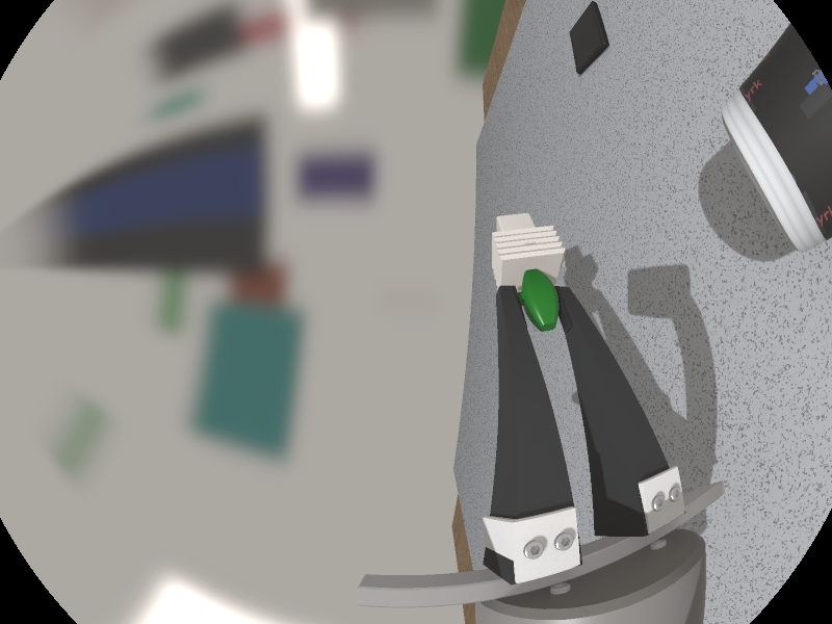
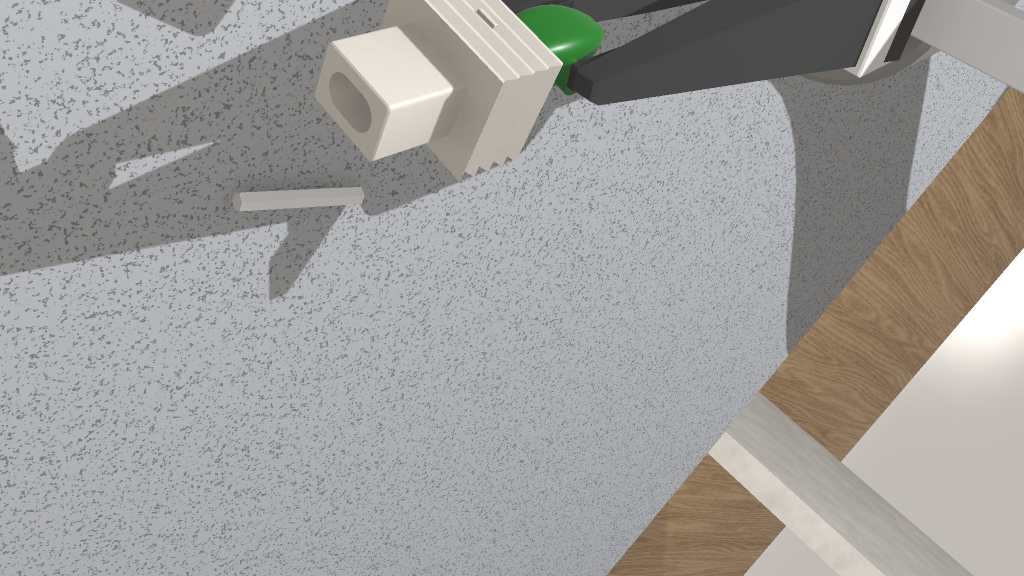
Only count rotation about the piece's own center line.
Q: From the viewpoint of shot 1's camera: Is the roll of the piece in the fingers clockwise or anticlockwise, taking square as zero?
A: anticlockwise
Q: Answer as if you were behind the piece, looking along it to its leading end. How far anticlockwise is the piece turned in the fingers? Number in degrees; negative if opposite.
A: +13
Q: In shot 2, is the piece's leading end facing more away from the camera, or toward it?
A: toward
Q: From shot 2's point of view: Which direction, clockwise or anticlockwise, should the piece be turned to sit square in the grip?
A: anticlockwise
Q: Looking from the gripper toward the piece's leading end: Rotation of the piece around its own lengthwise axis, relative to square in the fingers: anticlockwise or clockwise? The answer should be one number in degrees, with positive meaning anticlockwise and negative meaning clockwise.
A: +13
